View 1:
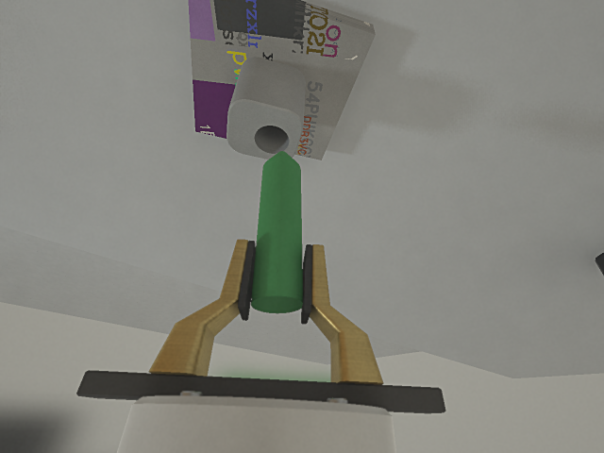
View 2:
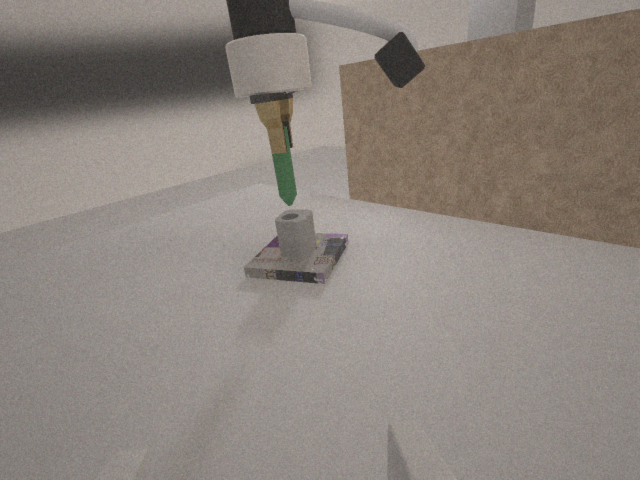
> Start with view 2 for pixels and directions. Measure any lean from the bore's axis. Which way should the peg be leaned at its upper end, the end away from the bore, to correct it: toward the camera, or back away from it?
Back away from it
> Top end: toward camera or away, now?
toward
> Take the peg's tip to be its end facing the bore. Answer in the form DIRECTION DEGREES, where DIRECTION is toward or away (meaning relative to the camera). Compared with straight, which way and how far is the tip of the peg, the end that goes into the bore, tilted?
away 3
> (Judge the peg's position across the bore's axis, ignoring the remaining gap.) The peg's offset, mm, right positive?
2 mm
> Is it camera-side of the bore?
Yes.
